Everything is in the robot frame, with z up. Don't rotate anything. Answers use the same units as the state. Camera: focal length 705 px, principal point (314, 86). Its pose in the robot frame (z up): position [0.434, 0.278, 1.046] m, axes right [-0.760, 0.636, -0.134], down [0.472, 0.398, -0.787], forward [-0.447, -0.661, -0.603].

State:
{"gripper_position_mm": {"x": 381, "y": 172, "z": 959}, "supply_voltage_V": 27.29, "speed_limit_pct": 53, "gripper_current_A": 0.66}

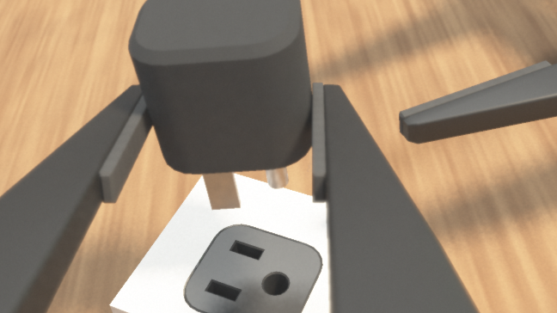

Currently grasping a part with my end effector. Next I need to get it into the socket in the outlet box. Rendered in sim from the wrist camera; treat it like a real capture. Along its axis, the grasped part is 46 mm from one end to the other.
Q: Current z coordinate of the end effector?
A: 959 mm
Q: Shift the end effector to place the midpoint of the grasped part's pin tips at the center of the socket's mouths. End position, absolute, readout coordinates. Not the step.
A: {"x": 386, "y": 171, "z": 931}
